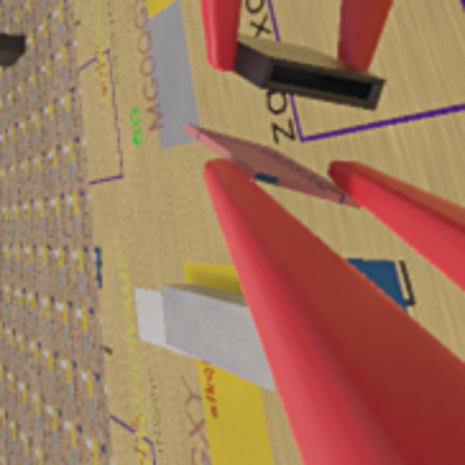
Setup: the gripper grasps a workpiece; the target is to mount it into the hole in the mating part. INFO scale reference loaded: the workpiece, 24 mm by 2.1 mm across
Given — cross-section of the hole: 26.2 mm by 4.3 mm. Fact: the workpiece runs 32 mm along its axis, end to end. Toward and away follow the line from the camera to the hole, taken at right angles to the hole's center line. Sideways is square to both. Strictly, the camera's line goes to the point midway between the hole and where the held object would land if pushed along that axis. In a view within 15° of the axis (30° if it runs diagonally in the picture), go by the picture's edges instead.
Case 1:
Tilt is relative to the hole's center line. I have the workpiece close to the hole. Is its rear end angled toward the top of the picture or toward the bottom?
Top
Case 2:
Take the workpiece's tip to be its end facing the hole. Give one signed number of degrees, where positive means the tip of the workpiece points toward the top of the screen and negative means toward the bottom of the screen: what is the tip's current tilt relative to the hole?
-6
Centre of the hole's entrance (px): [323, 84]
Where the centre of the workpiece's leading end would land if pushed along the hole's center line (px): [226, 138]
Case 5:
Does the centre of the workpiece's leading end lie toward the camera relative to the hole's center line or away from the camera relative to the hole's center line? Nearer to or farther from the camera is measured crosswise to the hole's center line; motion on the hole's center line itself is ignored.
Toward
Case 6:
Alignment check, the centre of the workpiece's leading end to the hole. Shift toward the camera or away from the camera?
Away
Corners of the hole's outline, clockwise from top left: [276, 66], [375, 85], [369, 101], [271, 82]
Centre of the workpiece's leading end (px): [228, 139]
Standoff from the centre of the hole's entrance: 1 mm
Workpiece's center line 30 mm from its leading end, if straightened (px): [293, 197]
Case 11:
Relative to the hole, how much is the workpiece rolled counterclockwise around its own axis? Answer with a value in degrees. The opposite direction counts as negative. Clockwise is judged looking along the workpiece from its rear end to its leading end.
-5
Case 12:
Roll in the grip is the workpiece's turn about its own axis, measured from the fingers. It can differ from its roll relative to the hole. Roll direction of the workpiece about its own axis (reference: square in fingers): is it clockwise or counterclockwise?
Clockwise
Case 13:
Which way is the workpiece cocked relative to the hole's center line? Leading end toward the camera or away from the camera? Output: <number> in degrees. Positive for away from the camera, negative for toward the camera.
0
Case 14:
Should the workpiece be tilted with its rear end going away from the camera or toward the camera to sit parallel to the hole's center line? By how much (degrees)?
0 degrees
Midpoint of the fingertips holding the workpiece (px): [278, 168]
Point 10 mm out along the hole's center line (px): [349, 97]
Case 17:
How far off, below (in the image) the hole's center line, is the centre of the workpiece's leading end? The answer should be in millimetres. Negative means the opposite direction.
25
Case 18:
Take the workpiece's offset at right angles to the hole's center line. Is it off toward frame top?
No
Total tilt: 6 degrees
